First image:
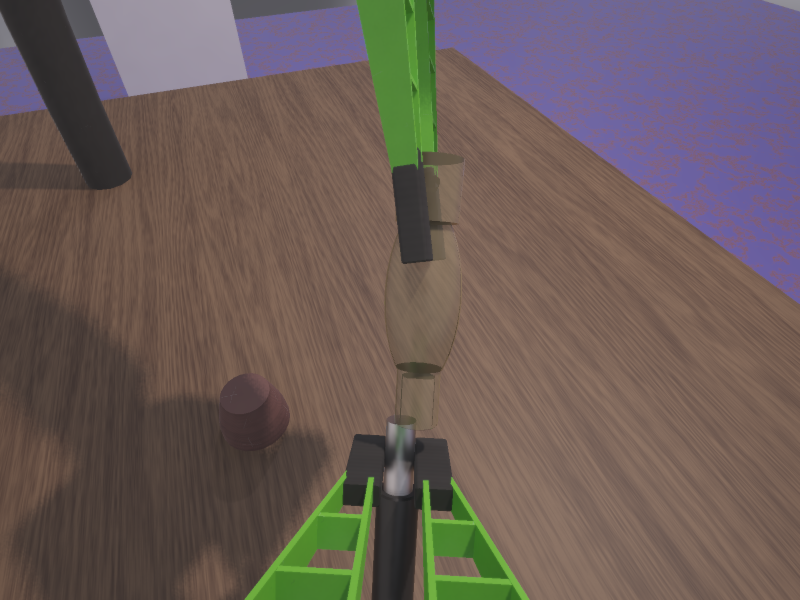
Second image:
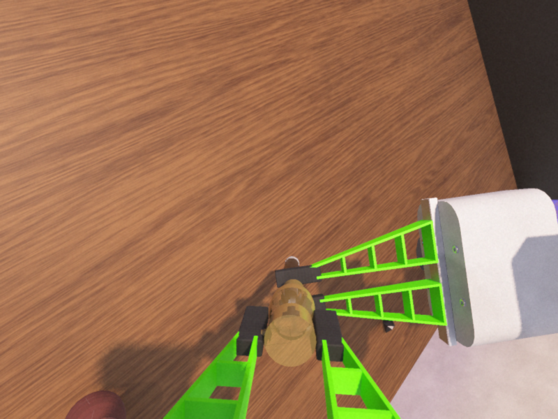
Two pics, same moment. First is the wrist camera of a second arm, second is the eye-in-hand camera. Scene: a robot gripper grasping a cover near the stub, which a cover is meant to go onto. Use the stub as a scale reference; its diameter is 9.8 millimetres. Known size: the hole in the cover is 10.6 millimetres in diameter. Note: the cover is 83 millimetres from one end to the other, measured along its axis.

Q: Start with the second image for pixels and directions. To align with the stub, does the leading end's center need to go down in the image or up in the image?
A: down

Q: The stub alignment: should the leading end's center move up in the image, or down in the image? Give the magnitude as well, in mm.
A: down, 5 mm
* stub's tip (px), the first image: [401, 419]
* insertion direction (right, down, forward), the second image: [0.05, -0.01, 1.00]
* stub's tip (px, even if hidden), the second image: [289, 297]

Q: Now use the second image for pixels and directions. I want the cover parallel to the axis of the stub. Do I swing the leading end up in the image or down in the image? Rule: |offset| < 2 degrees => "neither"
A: neither
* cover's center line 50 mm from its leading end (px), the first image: [424, 267]
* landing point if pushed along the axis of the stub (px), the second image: [293, 289]
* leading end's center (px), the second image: [293, 289]
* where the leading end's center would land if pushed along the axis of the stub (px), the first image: [415, 423]
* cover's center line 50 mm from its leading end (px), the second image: [291, 314]
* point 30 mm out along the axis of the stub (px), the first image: [406, 329]
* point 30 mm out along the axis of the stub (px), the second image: [289, 311]
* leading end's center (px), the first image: [415, 422]

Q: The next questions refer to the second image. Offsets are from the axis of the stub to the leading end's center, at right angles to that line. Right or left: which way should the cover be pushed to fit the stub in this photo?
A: It should be pushed to the left.
